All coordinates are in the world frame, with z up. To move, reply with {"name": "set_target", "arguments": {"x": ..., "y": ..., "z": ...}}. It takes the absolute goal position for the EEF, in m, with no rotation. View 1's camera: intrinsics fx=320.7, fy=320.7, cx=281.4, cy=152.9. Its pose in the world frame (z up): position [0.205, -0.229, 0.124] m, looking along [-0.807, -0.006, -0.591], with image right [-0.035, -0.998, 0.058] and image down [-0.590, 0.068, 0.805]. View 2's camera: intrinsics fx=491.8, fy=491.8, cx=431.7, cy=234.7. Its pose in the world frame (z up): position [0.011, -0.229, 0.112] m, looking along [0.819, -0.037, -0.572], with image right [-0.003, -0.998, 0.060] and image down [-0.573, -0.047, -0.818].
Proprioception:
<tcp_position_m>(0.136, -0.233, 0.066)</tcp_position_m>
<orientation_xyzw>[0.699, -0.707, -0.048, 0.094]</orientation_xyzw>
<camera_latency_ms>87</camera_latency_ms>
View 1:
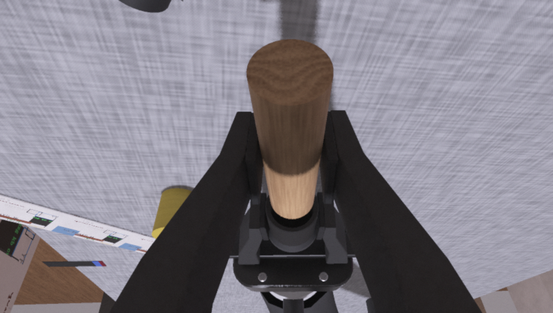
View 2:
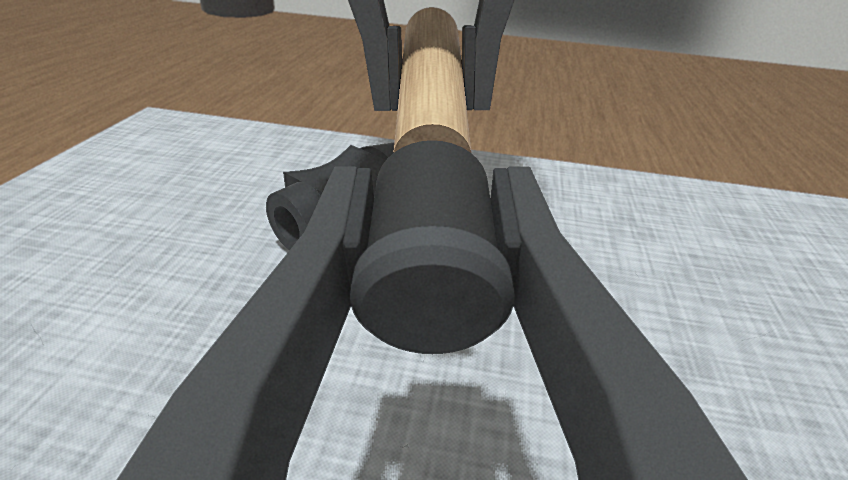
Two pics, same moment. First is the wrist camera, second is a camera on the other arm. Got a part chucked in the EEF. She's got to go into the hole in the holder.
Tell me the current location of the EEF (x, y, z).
(0.136, -0.233, 0.066)
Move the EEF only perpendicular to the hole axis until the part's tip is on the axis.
{"name": "set_target", "arguments": {"x": 0.136, "y": -0.233, "z": 0.066}}
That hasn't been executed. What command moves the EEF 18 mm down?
{"name": "set_target", "arguments": {"x": 0.136, "y": -0.233, "z": 0.048}}
